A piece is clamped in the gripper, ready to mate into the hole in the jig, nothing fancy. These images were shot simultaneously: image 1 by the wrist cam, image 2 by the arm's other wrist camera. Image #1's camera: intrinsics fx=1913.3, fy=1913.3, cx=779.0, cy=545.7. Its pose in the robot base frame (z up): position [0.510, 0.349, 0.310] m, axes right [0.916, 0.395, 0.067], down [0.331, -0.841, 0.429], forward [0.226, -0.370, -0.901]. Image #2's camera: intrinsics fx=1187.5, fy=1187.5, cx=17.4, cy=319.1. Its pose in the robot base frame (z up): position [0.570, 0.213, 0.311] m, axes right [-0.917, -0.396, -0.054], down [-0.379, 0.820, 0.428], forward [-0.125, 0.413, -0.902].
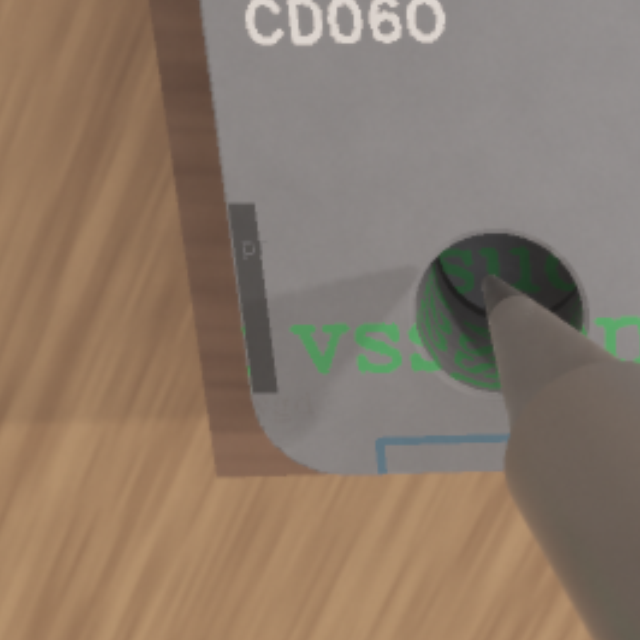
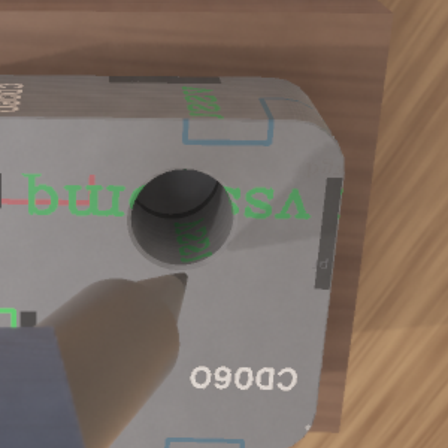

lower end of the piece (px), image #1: [490, 282]
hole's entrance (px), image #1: [498, 316]
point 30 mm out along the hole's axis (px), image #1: [479, 412]
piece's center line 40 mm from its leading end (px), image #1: [608, 460]
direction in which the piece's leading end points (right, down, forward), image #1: [-0.39, -0.51, 0.77]
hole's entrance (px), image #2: [182, 219]
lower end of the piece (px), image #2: [182, 277]
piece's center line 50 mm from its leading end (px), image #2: [96, 360]
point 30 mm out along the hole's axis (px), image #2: [195, 283]
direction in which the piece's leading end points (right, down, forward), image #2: [0.37, -0.27, 0.89]
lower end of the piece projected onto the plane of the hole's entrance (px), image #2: [178, 255]
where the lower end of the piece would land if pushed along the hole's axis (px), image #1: [496, 254]
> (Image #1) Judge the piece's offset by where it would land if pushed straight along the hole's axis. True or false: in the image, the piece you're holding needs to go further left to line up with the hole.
False
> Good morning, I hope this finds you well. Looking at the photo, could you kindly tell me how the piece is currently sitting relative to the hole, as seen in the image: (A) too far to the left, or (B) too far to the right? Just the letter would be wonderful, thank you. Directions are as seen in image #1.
A
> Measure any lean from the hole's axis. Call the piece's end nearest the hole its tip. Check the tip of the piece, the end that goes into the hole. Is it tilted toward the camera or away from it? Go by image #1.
Toward the camera
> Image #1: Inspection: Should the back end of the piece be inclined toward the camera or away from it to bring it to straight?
The back end should be inclined 3° toward the camera.
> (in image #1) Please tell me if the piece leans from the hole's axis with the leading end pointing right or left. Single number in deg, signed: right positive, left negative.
-20
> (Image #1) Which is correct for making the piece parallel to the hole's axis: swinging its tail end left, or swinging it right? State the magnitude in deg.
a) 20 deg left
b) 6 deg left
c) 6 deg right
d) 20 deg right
a
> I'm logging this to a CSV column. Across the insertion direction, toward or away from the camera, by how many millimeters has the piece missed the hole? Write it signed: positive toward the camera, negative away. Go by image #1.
7.1
